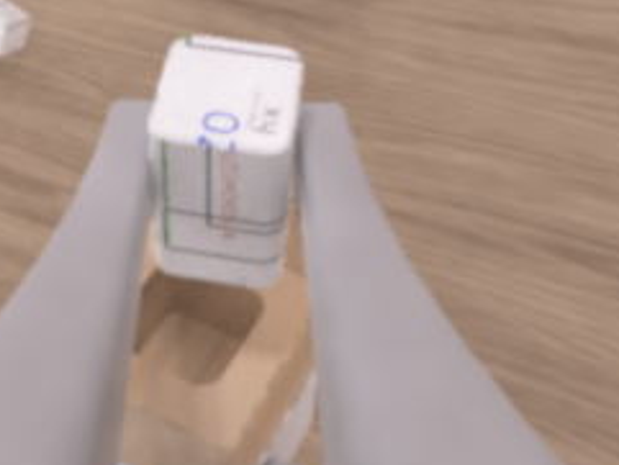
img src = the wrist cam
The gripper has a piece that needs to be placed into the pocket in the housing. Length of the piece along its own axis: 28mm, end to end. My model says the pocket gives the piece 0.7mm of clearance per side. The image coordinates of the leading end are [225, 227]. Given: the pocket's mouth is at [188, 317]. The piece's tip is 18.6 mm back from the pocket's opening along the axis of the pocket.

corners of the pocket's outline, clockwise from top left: [169, 251], [272, 298], [210, 394], [100, 336]
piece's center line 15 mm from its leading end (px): [227, 156]
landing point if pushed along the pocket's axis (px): [222, 324]

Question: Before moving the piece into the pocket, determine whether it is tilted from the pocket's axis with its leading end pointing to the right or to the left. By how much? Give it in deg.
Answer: 1° right

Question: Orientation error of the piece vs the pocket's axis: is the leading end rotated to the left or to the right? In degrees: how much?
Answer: 1° right

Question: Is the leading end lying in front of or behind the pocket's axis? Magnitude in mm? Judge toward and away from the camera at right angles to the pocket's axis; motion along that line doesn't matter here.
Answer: 1 mm in front

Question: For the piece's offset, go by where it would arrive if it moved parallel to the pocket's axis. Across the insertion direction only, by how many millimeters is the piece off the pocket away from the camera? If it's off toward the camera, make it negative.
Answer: -1 mm

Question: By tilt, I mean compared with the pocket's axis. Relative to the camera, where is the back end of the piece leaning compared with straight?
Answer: Toward the camera

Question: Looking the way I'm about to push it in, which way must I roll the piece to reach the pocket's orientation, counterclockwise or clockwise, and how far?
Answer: Clockwise, 20°.

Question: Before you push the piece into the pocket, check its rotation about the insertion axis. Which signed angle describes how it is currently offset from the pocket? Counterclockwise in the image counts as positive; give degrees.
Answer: +20°

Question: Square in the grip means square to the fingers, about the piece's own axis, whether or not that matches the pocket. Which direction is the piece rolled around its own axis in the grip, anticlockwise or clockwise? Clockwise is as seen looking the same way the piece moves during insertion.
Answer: clockwise

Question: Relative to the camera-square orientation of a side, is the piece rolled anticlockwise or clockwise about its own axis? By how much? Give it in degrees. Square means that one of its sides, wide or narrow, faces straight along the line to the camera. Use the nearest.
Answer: 9° clockwise
